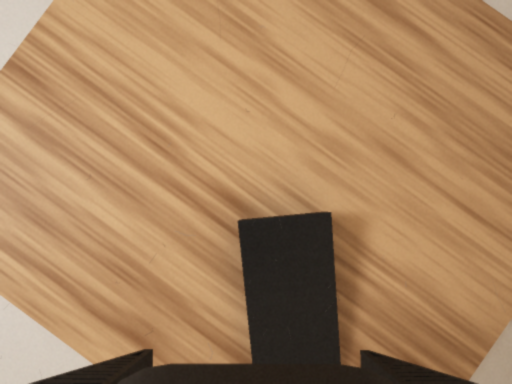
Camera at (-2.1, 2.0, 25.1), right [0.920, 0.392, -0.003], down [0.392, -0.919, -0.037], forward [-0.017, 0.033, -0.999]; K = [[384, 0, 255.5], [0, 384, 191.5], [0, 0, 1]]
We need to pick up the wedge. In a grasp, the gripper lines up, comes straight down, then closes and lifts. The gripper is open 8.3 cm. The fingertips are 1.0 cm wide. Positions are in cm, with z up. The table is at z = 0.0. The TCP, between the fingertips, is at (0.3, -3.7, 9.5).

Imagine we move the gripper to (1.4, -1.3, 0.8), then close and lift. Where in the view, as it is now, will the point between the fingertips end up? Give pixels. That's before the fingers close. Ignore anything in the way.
(286, 276)

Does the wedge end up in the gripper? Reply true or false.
true

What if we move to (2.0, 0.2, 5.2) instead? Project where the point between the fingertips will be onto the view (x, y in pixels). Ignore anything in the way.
(315, 270)

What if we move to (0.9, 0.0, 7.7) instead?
(299, 273)

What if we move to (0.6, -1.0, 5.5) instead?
(283, 281)

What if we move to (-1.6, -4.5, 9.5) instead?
(203, 361)

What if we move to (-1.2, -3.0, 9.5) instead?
(227, 330)

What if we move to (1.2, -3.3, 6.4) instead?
(275, 334)

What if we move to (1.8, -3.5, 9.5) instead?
(292, 372)
